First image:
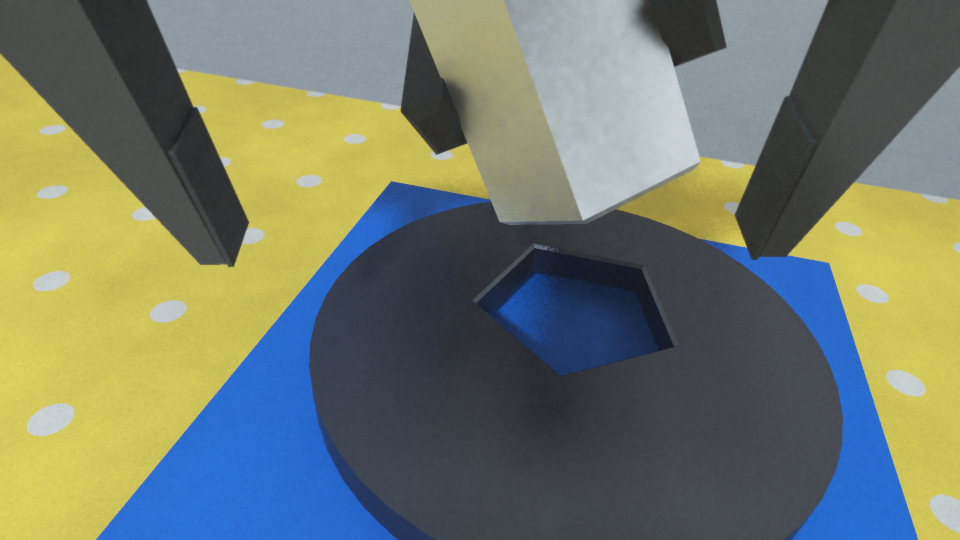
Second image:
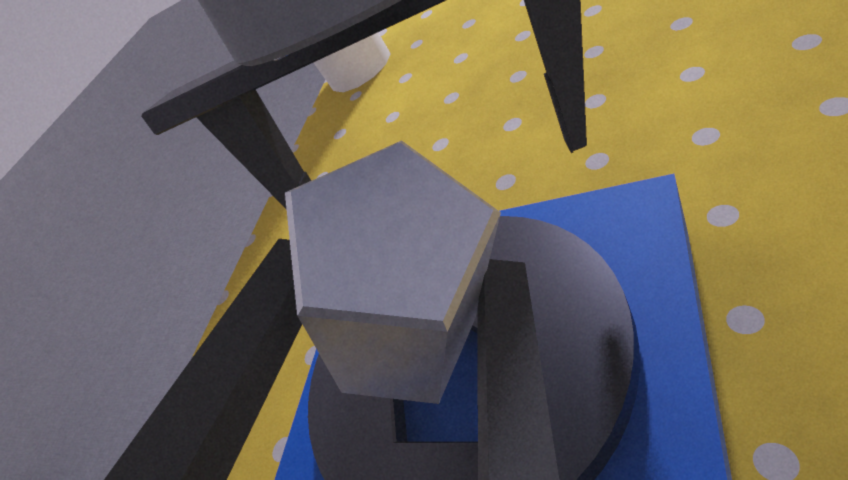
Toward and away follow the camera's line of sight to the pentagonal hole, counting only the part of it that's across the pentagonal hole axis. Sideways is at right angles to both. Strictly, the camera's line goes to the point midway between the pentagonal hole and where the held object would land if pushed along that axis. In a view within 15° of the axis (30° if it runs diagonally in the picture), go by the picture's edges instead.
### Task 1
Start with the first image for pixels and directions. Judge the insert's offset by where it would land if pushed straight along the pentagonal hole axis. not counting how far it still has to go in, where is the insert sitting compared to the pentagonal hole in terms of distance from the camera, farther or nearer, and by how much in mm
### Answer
farther, 1 mm
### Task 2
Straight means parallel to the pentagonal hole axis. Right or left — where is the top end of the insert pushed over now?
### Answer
It is pushed over to the left.
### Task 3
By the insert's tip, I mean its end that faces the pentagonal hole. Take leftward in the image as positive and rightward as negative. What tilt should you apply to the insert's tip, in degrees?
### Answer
29°
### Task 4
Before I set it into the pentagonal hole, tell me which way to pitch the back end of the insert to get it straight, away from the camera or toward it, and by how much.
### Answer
Toward the camera by 12°
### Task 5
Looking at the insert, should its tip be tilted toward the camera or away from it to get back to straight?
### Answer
away
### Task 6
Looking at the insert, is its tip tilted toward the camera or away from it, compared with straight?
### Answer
toward
